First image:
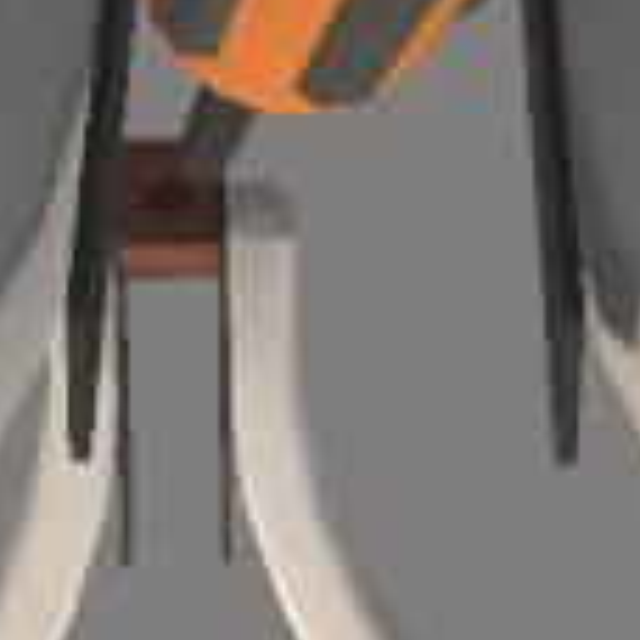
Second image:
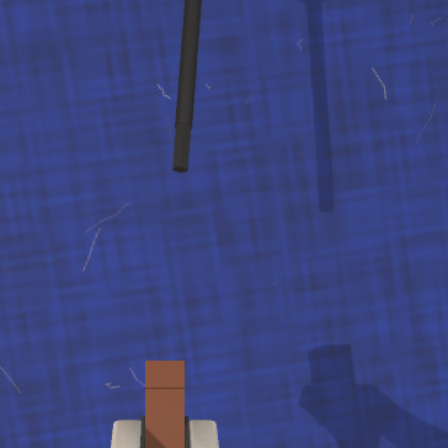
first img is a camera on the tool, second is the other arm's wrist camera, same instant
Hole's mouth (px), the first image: (166, 191)
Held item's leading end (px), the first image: (202, 156)
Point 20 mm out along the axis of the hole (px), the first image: (160, 155)
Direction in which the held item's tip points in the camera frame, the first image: [-0.12, 0.32, 0.94]
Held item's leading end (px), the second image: (180, 169)
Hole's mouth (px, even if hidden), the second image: (164, 363)
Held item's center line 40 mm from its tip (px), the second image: (192, 5)
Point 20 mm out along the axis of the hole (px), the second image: (164, 273)
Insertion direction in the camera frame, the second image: [0.00, 0.98, -0.18]
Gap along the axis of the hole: 42.4 mm
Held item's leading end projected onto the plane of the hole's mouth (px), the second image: (181, 361)
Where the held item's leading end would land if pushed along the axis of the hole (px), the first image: (207, 232)
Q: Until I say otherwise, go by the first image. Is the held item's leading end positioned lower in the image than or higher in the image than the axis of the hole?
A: Lower
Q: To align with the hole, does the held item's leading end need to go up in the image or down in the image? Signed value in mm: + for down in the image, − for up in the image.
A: -3.3
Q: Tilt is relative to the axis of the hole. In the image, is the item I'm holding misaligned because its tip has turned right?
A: No
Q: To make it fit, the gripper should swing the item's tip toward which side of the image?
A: Right
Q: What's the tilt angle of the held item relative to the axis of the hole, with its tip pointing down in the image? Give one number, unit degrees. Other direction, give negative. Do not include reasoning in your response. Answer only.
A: 0
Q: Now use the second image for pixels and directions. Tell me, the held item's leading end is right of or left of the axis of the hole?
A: Right
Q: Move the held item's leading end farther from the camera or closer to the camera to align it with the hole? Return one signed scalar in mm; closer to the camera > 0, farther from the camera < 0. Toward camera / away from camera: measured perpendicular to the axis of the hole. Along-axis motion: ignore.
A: -3.3
